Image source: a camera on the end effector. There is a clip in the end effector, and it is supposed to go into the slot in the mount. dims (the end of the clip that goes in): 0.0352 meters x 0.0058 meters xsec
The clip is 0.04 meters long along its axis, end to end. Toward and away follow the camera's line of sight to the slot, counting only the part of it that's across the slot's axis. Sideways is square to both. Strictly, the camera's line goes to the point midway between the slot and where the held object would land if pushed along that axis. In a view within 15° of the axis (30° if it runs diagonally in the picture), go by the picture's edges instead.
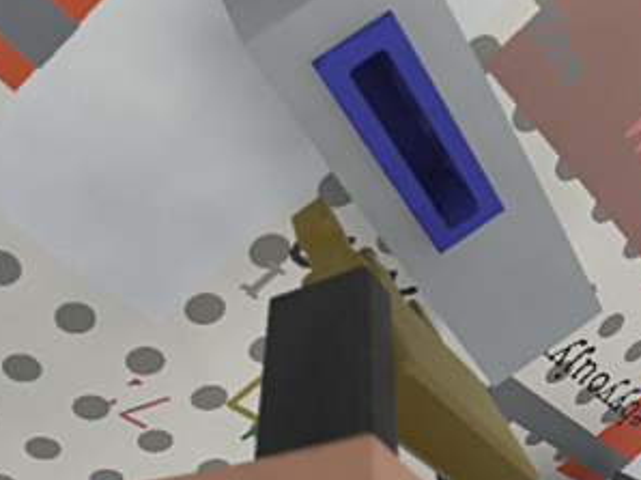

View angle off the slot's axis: 36 degrees
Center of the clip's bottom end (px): (361, 267)
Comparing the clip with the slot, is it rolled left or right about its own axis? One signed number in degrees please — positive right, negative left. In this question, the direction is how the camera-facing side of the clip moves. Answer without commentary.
-4
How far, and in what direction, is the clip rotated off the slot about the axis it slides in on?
4 degrees counterclockwise
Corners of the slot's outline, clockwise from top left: (346, 71), (384, 46), (482, 209), (450, 231)
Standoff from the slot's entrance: 2.8 mm
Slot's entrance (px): (420, 147)
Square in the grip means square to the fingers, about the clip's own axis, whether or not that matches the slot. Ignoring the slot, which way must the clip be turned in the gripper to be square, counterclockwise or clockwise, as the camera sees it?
It must be turned clockwise in the gripper.
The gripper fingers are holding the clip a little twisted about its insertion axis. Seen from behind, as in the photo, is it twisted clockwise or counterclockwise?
Counterclockwise
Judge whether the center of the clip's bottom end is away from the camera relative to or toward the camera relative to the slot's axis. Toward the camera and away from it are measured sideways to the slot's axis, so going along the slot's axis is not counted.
Away
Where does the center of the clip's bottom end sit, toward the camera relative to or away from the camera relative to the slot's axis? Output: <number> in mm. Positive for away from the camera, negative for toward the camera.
11.7
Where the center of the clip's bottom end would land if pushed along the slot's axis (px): (355, 257)
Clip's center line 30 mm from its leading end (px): (431, 400)
